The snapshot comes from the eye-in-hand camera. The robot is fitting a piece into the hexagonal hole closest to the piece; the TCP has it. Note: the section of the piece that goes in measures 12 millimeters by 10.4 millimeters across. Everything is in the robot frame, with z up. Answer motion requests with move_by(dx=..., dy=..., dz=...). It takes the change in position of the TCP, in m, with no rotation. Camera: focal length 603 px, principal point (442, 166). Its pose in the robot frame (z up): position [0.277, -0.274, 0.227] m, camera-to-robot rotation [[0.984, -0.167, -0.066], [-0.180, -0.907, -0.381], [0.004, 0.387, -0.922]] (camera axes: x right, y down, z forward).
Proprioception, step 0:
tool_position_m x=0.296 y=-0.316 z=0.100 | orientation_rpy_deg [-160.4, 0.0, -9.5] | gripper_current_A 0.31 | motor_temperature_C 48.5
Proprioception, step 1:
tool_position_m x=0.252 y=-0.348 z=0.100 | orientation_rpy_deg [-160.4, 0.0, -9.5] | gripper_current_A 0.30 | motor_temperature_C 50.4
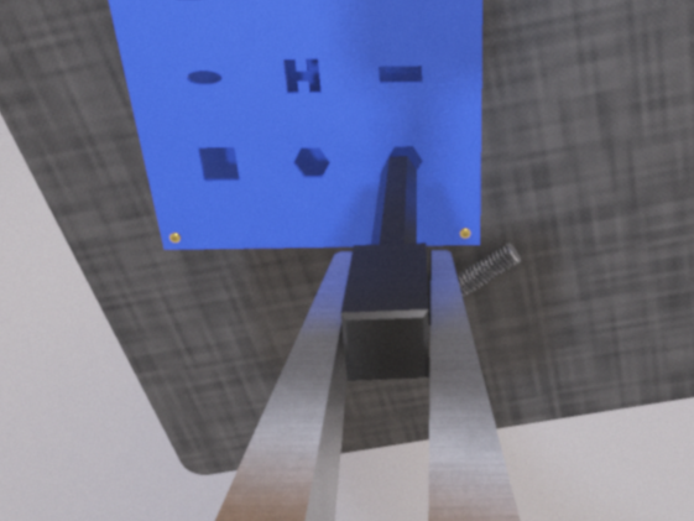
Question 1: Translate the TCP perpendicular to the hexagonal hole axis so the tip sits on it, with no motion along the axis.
move_by(dx=0.001, dy=-0.001, dz=0.000)
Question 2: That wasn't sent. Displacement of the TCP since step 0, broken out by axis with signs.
x=-0.044 y=-0.032 z=0.000
